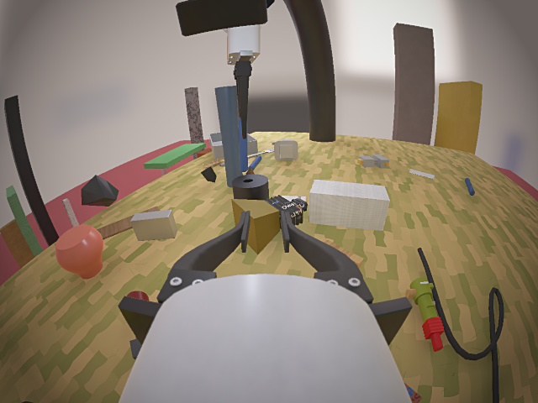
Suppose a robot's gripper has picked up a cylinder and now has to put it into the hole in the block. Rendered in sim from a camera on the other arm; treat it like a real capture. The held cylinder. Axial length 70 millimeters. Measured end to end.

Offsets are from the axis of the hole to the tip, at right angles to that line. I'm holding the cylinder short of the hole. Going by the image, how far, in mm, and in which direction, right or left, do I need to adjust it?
4 mm, right

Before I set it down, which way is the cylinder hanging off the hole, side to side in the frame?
Left

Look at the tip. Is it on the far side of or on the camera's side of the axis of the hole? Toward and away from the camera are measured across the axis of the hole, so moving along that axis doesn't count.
Far side

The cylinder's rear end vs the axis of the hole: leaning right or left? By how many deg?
4 deg right

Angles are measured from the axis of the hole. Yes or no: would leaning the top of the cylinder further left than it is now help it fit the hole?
yes

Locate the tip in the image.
(243, 171)

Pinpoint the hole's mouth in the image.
(247, 180)

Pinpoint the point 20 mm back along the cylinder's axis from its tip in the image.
(243, 156)

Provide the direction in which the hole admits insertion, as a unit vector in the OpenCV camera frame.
[0.05, 0.90, 0.44]

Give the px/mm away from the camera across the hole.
0.3

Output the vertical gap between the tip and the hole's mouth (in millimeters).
0

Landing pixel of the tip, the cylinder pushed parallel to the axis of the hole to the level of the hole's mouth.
(243, 171)

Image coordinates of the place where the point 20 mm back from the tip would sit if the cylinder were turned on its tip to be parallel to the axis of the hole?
(242, 156)
